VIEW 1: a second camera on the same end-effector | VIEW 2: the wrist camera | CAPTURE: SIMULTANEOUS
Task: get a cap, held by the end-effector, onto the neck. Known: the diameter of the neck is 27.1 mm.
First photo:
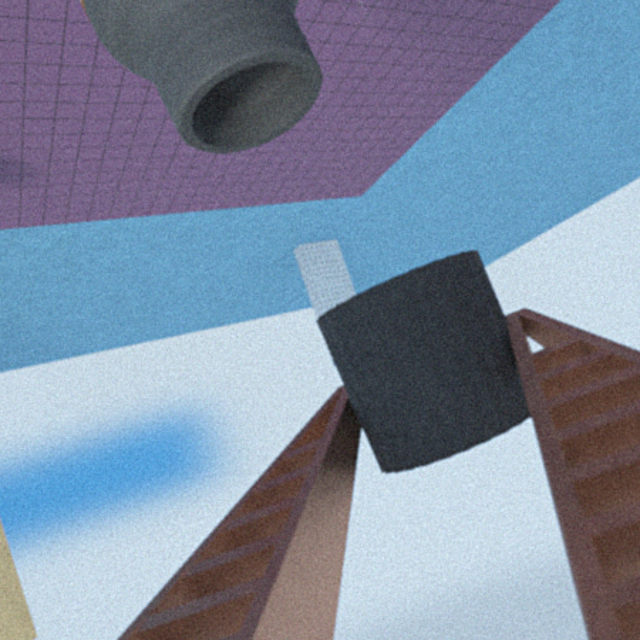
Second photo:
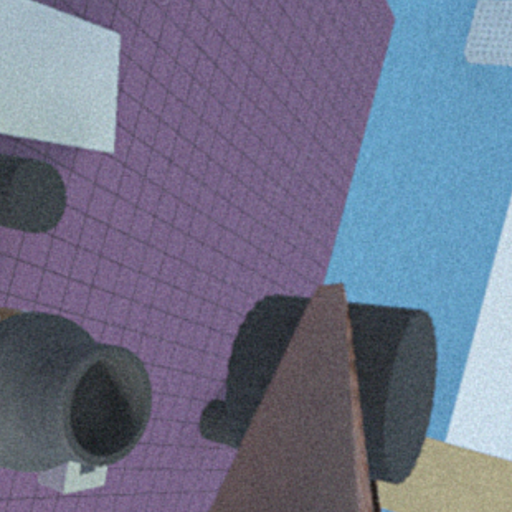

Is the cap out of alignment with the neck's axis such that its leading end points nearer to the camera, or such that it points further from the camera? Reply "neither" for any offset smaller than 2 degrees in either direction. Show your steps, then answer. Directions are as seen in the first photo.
If it were straight, the cap would be seen about 79° from end-on
It's seen about 84° from end-on
Its back end leans 84 - 79 = 5° further from the camera, so its leading end points nearer to the camera
Answer: nearer
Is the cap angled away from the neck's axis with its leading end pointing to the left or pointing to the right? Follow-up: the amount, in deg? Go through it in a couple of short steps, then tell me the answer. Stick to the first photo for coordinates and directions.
Leading end at (396, 287)
30 mm back along its center line: (459, 436)
If it were straight, that would be at (469, 433)
The difference has a component of 9.0 px to the left
At about 5.43 px/mm, that's 9.0 / 5.43 = 1.7 mm
Its back end leans asin(1.7 / 30) = 3° that way, so its leading end points to the right
Answer: right, 3 degrees
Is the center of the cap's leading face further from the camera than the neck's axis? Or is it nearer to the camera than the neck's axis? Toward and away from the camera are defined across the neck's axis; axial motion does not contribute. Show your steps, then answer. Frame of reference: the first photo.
The first photo: leading end at (396, 287), neck at (253, 107)
The second photo: leading end at (268, 375), neck at (110, 406)
Let g be the gap along the axis, d the offset away from the first photo's camera, and s the offset to the right in the first photo
s ≈ 8.8 mm
In the first photo it looks 36.8 mm out along the axis: 0.87 g + 0.5 d - 0.02 s = 36.8
In the second photo it looks -12.2 mm across the axis (down is positive): -0.63 d - 0.78 s = -12.2
Solving: g = 37.6 mm, d = 8.5 mm
Answer: further
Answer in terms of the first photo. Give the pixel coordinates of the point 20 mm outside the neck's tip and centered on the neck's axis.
(303, 209)
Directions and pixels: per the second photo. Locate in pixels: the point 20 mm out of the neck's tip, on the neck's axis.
(181, 421)
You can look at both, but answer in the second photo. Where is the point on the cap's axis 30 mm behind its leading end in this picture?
(412, 397)
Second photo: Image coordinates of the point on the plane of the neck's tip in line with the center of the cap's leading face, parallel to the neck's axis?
(126, 353)
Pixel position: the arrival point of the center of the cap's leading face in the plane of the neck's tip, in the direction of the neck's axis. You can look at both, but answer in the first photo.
(307, 108)
